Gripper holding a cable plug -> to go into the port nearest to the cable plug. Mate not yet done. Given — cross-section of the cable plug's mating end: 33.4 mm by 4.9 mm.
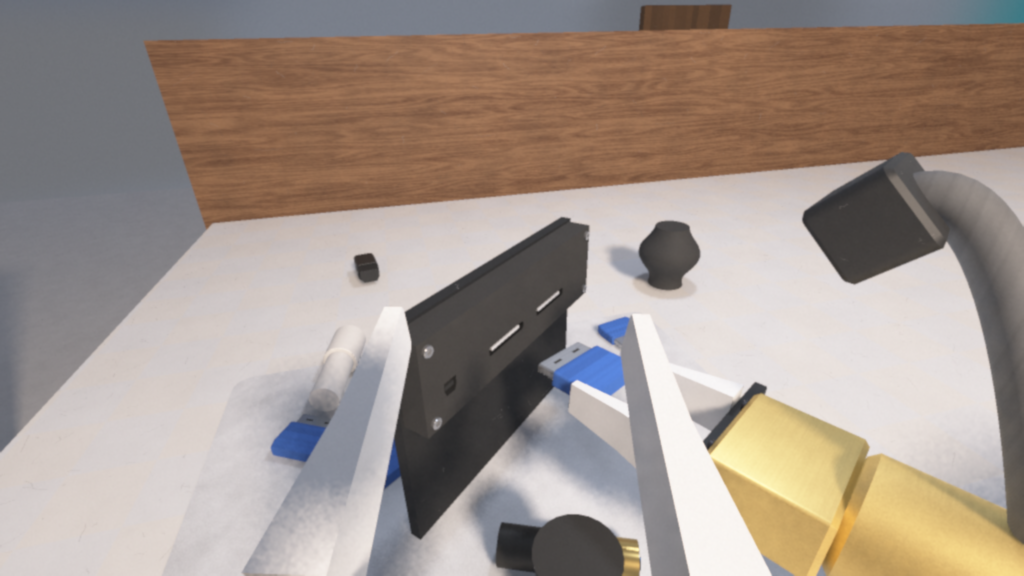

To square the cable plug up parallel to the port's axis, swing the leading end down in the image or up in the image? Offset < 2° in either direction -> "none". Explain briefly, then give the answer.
Leading end at (558, 355)
30 mm back along its center line: (608, 381)
If it were straight, that would be at (614, 374)
The difference has a component of 8.6 px down in the image
At about 2.1 px/mm, that's 8.6 / 2.1 = 4.1 mm
Its rear end leans asin(4.1 / 30) = 8° that way, so its leading end points up in the image
Answer: down
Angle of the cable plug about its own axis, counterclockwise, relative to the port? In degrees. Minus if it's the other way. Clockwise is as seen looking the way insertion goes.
-4
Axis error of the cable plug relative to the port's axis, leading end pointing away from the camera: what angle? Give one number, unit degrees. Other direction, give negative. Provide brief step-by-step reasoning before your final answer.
Leading end at (558, 355)
30 mm back along its center line: (608, 381)
If it were straight, that would be at (614, 374)
The difference has a component of 2.4 px towards the camera
At about 0.57 px/mm, that's 2.4 / 0.57 = 4.2 mm
Its rear end leans asin(4.2 / 30) = 8° that way, so its leading end points away from the camera
Answer: 8
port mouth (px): (507, 337)
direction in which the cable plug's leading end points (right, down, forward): [-0.72, -0.32, 0.62]
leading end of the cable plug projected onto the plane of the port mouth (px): (507, 338)
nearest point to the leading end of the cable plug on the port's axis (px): (558, 355)
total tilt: 11°
